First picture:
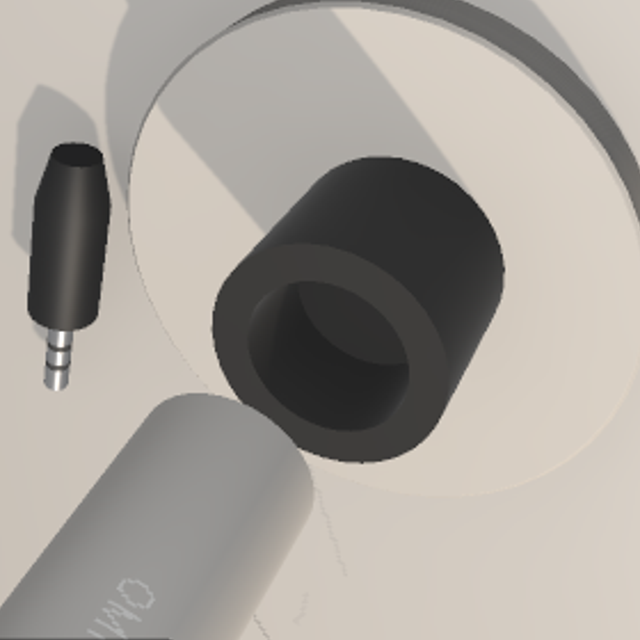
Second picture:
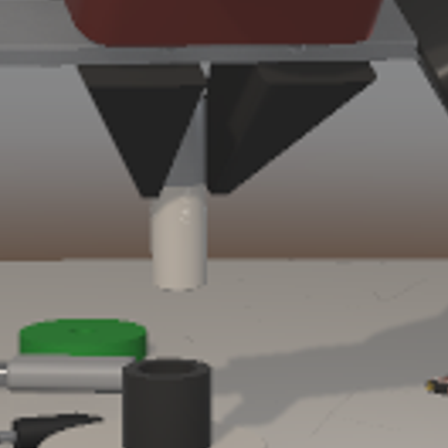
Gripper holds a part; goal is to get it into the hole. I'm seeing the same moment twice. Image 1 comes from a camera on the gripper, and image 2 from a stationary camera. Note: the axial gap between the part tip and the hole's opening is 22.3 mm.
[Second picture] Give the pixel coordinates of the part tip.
[179, 284]

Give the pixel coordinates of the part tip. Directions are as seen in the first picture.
[227, 468]

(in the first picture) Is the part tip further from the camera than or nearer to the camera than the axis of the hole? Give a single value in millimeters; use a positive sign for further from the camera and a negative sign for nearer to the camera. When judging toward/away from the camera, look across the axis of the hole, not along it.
-3.6

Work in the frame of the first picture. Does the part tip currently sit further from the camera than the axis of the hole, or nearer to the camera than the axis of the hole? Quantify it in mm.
Nearer, 3.6 mm

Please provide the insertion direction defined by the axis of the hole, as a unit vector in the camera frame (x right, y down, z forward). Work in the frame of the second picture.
[-0.02, 0.98, 0.18]

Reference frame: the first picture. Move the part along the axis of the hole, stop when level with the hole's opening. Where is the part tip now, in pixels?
[333, 325]

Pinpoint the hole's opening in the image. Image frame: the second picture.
[166, 368]

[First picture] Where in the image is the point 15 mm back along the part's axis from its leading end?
[136, 604]

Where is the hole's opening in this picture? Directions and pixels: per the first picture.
[326, 358]

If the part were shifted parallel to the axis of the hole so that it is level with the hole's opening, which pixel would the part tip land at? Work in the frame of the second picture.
[180, 366]

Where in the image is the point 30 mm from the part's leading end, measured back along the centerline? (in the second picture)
[178, 172]

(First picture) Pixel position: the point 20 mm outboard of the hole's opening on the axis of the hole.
[234, 486]

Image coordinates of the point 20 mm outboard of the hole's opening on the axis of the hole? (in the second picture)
[166, 294]

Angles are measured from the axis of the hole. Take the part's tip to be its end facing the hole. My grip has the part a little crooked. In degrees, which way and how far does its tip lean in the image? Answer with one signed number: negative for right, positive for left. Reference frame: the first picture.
2°

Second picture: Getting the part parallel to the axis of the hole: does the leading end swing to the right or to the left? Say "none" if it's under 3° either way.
none
